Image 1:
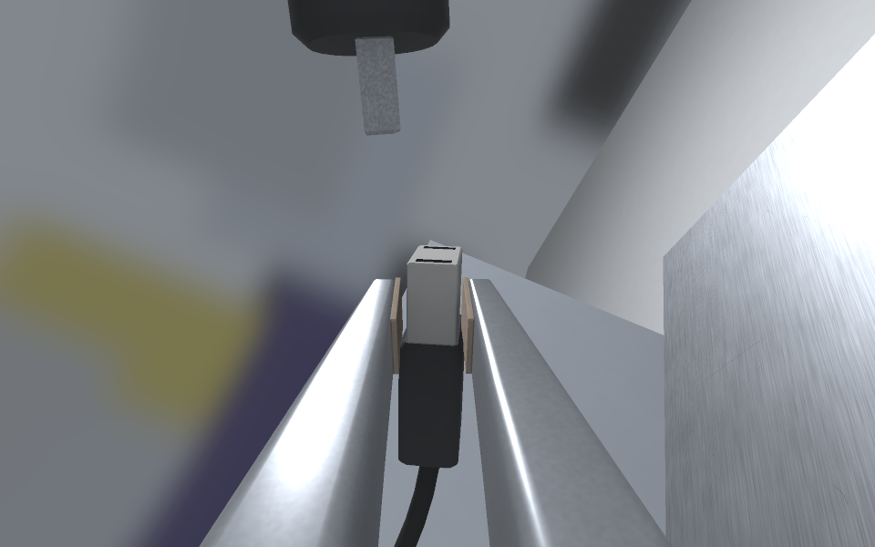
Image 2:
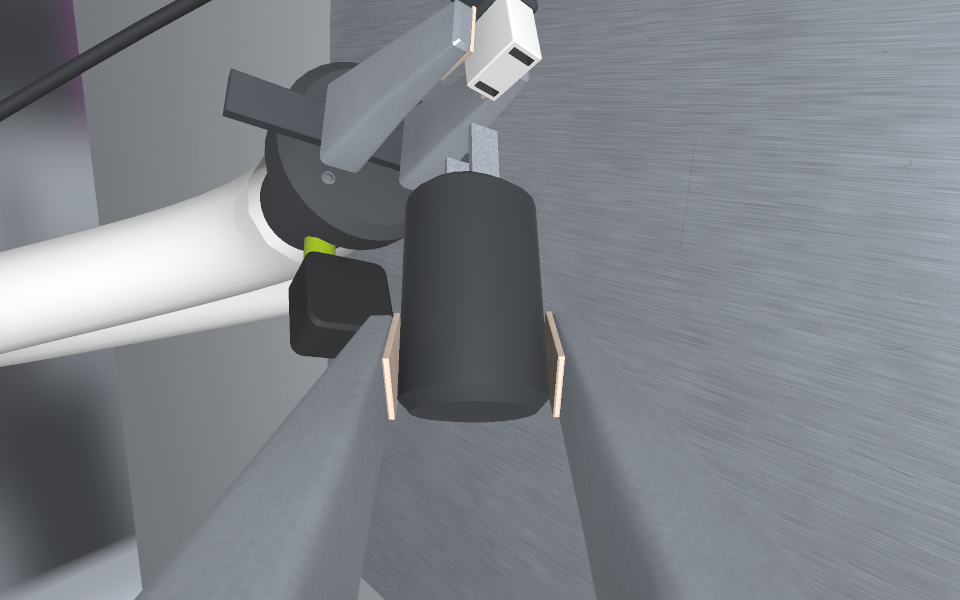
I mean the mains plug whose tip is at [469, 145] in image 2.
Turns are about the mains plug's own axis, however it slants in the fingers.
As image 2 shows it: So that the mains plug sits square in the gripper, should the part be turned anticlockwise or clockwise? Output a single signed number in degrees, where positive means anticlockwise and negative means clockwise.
27
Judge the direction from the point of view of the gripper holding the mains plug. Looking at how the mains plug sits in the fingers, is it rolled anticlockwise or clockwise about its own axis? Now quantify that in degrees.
27° clockwise
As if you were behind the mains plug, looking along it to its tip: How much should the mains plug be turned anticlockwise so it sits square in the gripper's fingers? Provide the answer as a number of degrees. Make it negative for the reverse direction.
27
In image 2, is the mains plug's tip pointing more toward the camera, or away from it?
Away
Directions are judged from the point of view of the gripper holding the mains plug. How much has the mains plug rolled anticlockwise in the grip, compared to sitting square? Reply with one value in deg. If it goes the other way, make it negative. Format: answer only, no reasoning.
-27
